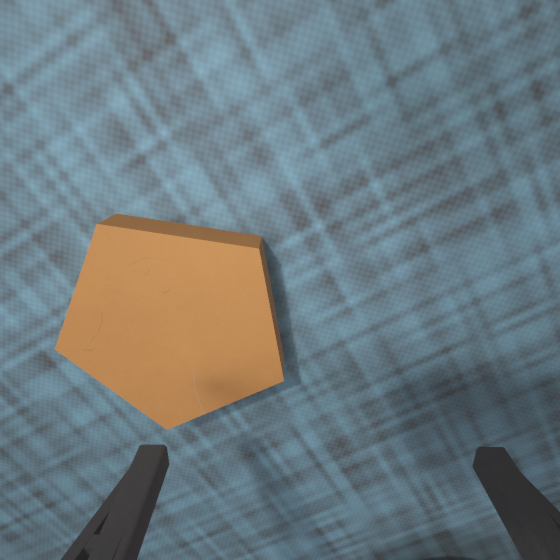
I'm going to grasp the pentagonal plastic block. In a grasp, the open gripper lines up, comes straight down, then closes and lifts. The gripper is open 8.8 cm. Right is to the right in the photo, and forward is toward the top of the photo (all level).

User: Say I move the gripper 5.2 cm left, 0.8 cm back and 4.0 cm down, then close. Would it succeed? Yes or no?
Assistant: No

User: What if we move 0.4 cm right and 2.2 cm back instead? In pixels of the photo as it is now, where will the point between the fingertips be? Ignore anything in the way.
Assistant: (330, 509)

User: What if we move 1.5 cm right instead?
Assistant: (373, 456)

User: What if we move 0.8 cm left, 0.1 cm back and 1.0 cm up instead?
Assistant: (292, 486)

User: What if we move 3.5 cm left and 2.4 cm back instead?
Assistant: (205, 512)
